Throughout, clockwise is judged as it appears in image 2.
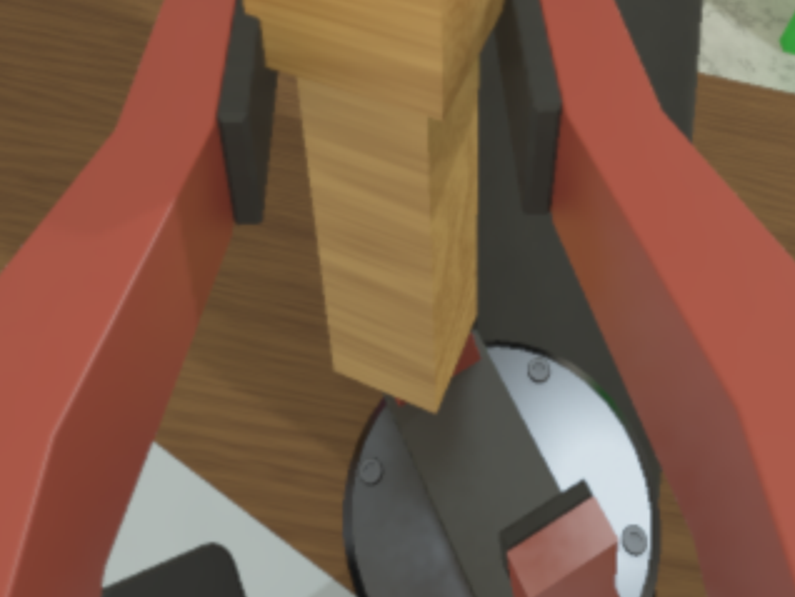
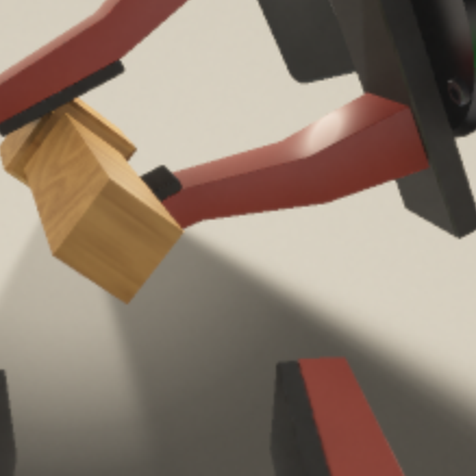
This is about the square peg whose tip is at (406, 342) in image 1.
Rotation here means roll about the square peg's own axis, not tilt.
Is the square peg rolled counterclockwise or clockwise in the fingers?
Counterclockwise
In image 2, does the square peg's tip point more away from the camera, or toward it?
Toward
